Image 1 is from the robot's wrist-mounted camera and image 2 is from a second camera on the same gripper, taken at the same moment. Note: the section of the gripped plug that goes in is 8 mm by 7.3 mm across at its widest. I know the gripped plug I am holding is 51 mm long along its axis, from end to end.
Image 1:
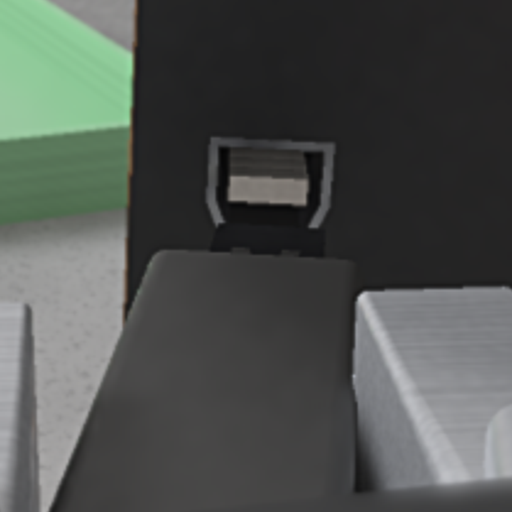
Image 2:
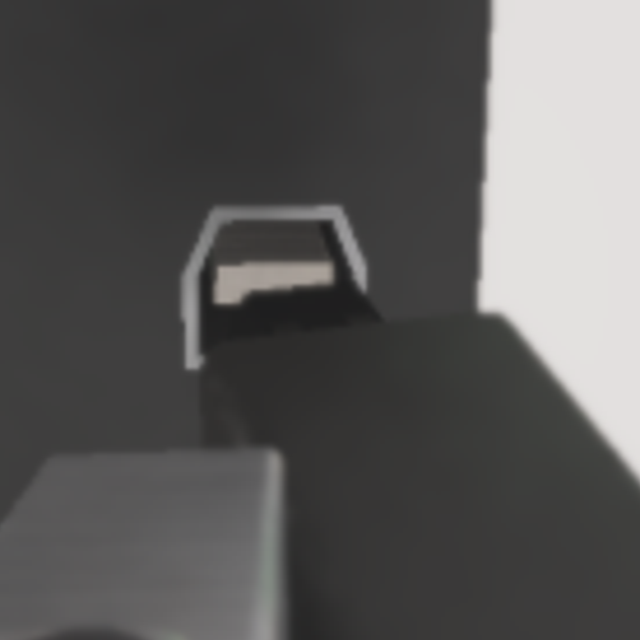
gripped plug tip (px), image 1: [270, 269]
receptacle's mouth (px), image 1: [268, 193]
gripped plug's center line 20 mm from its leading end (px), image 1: [243, 395]
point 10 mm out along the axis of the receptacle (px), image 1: [272, 240]
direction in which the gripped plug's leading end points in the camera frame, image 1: [0.21, -0.35, 0.92]
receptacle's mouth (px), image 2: [275, 288]
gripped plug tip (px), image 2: [301, 351]
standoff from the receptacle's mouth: 12.3 mm
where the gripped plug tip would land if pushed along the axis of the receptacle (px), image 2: [277, 264]
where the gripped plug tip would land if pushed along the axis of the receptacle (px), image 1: [266, 209]
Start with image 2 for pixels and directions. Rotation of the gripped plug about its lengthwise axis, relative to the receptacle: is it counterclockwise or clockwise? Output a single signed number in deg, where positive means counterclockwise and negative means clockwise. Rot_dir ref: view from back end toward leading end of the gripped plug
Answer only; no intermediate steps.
3
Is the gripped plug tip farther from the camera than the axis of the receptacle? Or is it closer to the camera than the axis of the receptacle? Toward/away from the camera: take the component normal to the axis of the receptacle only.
closer
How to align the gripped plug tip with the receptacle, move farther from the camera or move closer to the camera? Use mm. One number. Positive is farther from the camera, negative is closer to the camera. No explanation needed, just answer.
1.3
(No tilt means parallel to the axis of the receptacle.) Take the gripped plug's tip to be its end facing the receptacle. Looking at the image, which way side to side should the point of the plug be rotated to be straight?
Right
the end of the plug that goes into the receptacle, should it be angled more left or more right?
right
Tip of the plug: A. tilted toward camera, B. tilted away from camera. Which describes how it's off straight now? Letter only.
A
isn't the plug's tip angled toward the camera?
yes
